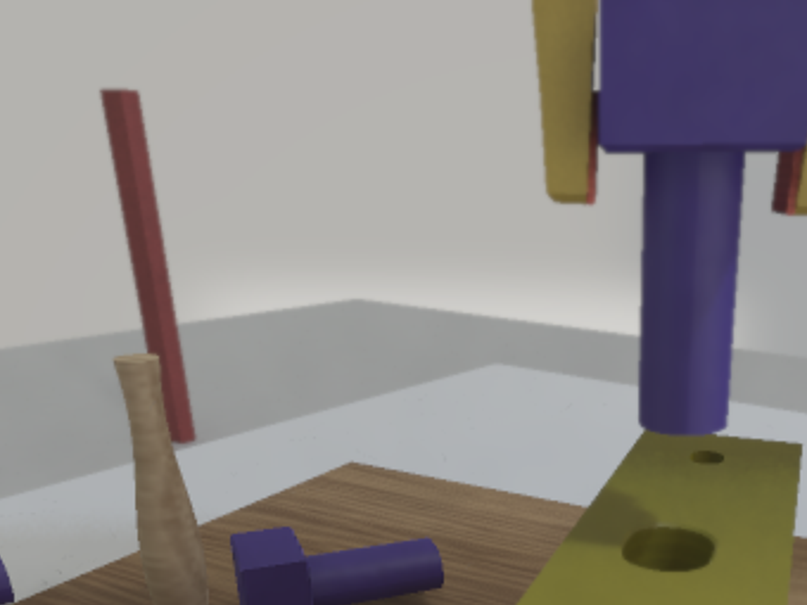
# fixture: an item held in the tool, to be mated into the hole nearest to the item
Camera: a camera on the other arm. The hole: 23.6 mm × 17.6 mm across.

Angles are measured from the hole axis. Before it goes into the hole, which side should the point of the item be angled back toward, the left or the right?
It should be angled back toward the left.

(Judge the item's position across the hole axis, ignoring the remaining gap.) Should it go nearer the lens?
Yes

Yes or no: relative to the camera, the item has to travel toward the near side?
Yes
